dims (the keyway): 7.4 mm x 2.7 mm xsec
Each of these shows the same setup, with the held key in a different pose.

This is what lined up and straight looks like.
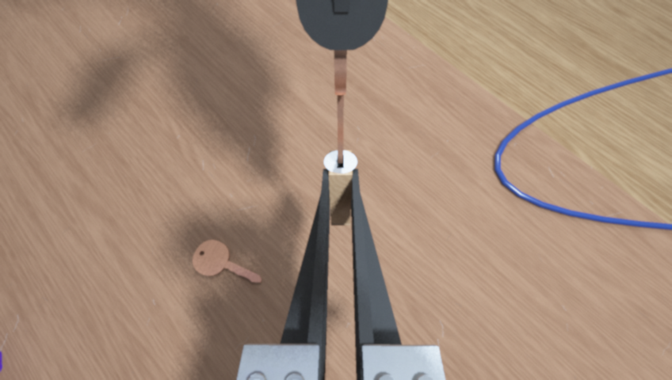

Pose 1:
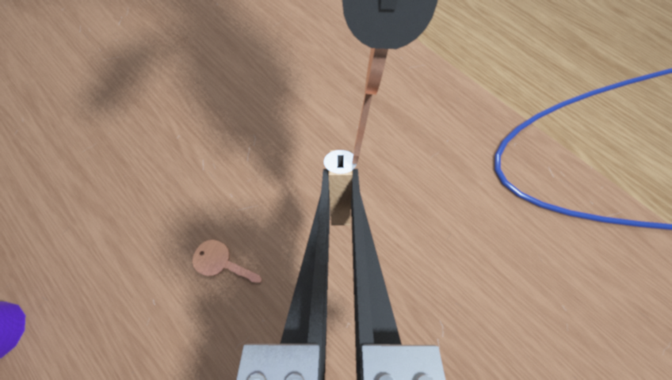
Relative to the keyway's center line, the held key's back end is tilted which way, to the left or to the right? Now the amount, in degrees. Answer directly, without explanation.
Right, 6.5°
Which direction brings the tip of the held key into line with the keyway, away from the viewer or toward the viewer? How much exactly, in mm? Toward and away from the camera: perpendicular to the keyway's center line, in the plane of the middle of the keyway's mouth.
Away, 1.7 mm
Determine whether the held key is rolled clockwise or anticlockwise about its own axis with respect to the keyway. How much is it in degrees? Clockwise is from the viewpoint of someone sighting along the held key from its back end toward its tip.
Clockwise, 6.5°
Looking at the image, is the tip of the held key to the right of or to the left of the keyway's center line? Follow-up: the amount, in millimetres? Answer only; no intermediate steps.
Right, 5.4 mm
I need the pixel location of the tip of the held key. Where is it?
(354, 161)
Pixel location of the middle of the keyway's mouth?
(340, 161)

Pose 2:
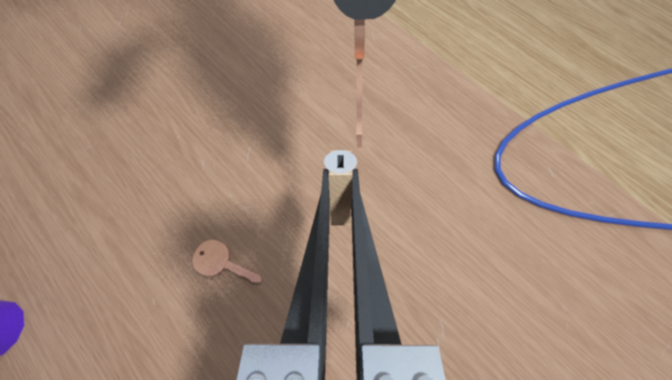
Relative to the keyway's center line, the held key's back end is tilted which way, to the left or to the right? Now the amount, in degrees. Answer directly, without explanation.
Left, 2.2°
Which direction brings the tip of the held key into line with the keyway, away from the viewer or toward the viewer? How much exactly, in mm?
Toward, 5.8 mm
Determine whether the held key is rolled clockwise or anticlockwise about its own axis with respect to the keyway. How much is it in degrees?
Clockwise, 3.3°
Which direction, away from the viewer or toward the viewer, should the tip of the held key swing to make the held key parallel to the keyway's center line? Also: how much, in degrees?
Away, 19.6°
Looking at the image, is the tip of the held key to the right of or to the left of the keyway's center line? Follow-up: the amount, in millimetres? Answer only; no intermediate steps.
Right, 7.1 mm
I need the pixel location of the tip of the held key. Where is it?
(359, 146)
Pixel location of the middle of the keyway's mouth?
(340, 161)

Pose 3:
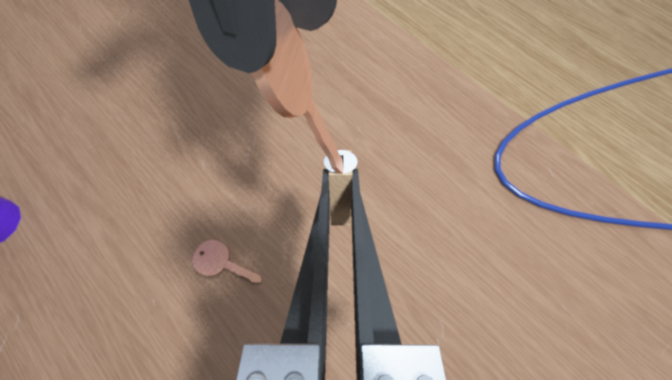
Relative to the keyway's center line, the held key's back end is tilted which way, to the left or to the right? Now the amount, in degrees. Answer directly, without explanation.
Left, 19.4°
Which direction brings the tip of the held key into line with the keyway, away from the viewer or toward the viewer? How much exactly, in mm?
Away, 6.0 mm
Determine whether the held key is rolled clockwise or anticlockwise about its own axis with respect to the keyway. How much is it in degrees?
Clockwise, 8.3°
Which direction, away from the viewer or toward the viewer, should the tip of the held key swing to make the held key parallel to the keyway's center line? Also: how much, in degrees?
Toward, 2.3°
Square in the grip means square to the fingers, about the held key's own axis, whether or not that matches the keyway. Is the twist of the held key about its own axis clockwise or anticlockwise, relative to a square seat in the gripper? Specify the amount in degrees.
Anticlockwise, 15.3°
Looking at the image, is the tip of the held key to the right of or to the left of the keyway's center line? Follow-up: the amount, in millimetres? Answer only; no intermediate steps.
Right, 0.2 mm
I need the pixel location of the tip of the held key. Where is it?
(341, 171)
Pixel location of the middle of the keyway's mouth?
(340, 161)

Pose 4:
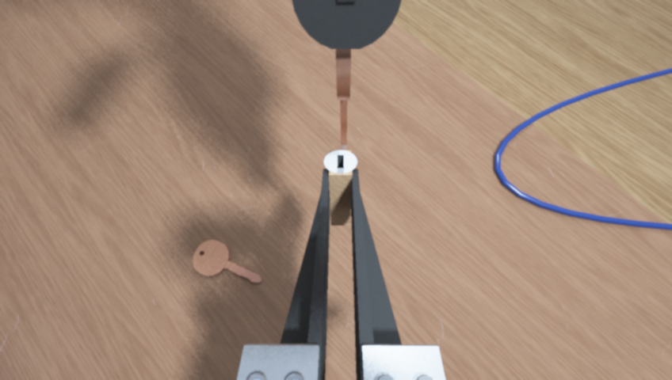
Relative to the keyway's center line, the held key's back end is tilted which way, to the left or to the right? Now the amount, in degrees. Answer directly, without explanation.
Left, 0.5°
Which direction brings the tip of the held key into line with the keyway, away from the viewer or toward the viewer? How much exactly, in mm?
Toward, 0.1 mm
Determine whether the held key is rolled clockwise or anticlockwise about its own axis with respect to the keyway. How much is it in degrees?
Clockwise, 0.6°
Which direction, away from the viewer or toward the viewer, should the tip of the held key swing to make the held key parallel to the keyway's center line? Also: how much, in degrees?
Toward, 14.4°
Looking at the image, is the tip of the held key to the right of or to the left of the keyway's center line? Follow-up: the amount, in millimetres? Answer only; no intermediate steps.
Right, 1.2 mm
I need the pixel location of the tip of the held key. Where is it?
(343, 147)
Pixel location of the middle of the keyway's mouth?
(340, 161)

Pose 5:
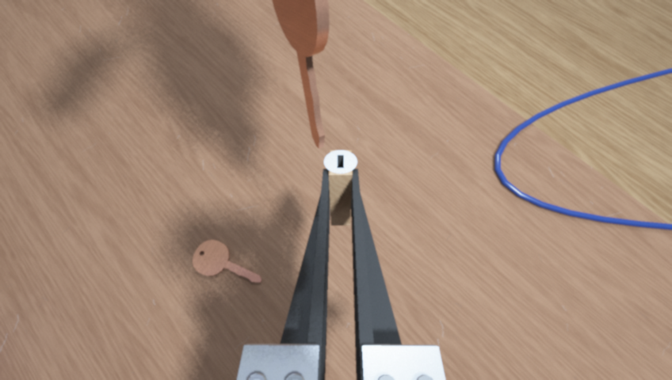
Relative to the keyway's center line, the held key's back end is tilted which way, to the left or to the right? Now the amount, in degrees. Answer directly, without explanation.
Left, 4.6°
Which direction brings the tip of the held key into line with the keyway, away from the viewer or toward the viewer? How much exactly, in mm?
Away, 4.5 mm
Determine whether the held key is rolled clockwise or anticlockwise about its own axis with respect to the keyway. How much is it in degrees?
Anticlockwise, 30.7°
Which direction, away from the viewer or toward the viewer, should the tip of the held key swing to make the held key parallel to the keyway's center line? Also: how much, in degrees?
Away, 4.7°
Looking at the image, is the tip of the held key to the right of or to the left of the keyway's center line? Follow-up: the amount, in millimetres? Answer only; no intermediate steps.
Left, 7.4 mm
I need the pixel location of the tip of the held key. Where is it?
(319, 146)
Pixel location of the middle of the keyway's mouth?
(340, 161)
